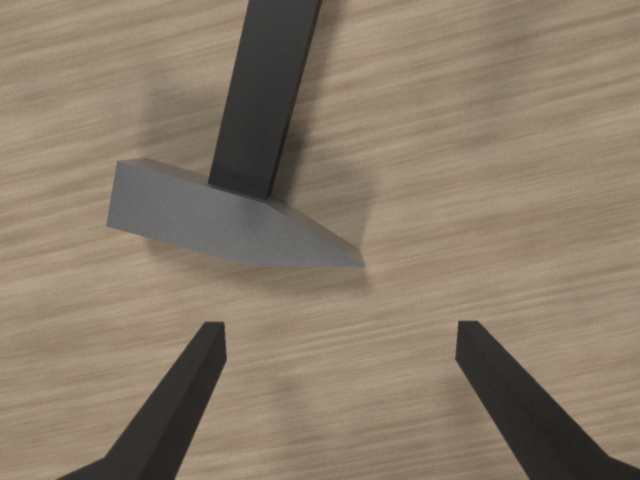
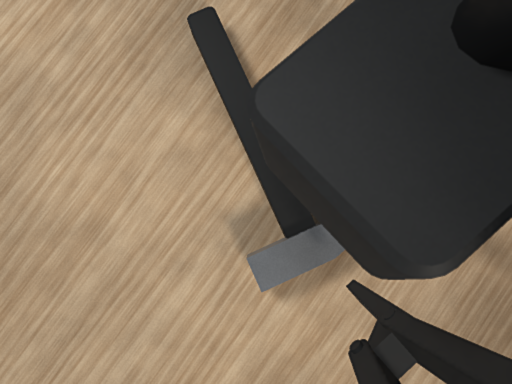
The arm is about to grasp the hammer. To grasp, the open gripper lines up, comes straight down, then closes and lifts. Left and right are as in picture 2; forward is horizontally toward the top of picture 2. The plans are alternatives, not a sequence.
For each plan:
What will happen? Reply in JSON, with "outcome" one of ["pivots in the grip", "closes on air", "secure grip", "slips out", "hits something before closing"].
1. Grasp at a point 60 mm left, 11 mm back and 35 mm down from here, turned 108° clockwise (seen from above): {"outcome": "secure grip"}
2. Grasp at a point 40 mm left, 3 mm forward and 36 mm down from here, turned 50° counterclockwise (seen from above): {"outcome": "secure grip"}
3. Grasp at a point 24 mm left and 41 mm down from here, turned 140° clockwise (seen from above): {"outcome": "secure grip"}
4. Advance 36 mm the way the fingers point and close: {"outcome": "closes on air"}
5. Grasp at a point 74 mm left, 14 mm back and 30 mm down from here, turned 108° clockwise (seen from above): {"outcome": "secure grip"}
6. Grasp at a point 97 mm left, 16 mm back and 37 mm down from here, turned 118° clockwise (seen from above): {"outcome": "closes on air"}
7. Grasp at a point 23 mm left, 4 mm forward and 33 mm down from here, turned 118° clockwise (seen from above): {"outcome": "secure grip"}
